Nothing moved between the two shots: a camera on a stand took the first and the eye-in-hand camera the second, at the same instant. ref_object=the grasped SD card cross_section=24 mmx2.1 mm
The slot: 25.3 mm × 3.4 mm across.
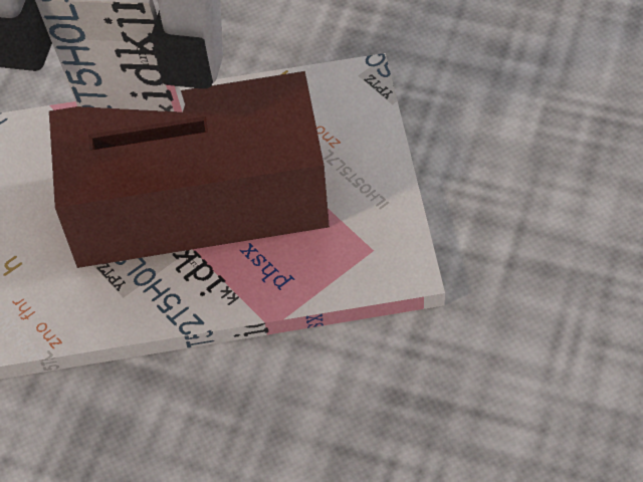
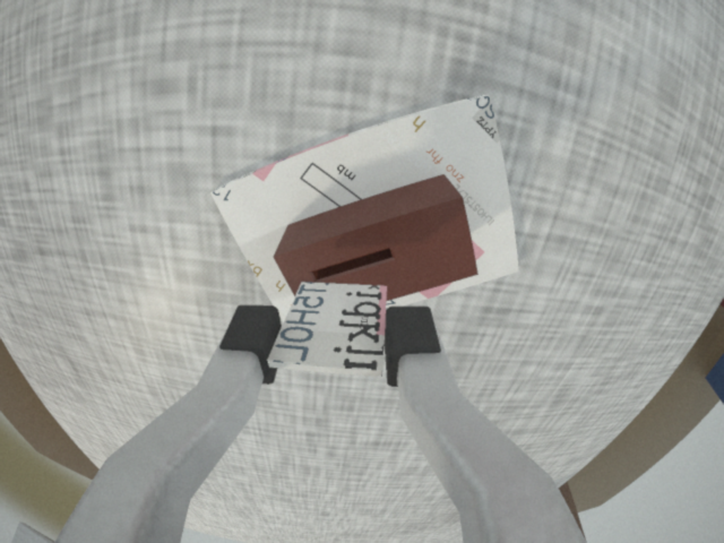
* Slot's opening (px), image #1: [148, 133]
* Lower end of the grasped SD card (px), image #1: [131, 106]
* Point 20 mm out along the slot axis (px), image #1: [133, 74]
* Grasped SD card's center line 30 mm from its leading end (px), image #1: [95, 5]
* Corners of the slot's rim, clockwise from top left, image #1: [91, 136], [203, 118], [205, 130], [92, 148]
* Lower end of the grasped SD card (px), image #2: [343, 286]
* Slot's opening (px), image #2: [351, 265]
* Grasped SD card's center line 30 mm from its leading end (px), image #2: [325, 362]
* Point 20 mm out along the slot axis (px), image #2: [349, 306]
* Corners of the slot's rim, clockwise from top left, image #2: [311, 272], [389, 249], [393, 258], [316, 281]
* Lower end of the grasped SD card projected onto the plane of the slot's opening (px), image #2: [345, 267]
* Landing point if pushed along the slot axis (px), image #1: [138, 135]
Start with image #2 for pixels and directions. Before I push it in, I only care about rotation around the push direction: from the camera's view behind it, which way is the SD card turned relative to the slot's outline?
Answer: Clockwise
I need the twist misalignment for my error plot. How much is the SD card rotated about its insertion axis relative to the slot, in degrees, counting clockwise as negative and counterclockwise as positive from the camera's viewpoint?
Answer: -19°
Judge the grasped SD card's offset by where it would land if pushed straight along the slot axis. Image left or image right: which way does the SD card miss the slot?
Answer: Image left
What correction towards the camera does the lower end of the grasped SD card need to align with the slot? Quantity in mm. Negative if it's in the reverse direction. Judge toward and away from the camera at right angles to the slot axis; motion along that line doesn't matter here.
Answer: +0.9
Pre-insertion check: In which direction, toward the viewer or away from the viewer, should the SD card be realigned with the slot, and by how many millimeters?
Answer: Toward the viewer, 0.9 mm
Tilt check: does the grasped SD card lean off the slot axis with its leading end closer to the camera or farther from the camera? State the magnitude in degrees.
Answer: Farther, 2°
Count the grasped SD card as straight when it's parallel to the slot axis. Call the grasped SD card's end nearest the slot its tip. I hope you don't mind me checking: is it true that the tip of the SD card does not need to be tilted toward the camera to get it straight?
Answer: No
